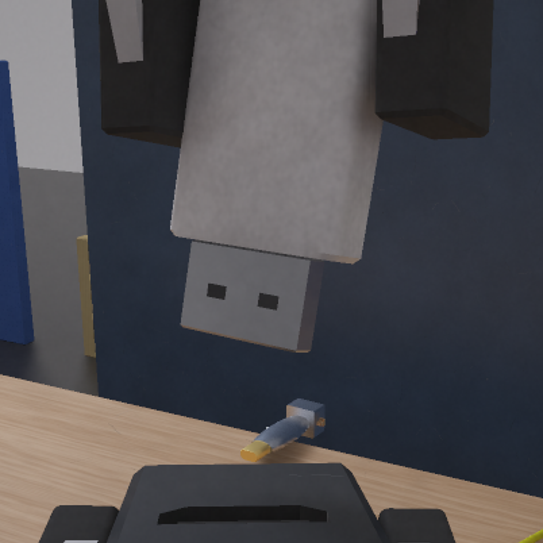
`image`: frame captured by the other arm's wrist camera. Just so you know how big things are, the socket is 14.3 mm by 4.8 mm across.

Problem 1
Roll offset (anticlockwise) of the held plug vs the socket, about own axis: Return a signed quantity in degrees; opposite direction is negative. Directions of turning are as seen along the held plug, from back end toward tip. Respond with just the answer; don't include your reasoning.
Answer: -36
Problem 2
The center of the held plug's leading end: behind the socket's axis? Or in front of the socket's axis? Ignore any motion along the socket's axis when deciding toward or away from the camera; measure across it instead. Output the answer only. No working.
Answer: behind
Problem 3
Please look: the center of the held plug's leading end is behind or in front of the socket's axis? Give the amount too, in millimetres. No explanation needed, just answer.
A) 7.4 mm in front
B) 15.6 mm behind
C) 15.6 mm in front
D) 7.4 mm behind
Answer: B
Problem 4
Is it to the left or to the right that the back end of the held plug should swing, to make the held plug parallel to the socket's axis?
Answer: left
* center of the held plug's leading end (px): [248, 339]
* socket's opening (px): [243, 514]
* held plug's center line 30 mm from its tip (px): [293, 30]
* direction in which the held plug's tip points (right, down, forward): [-0.15, 0.98, 0.14]
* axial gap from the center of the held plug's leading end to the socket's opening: 13.2 mm
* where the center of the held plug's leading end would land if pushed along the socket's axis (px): [248, 467]
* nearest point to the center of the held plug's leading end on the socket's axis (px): [243, 360]
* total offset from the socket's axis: 15.6 mm
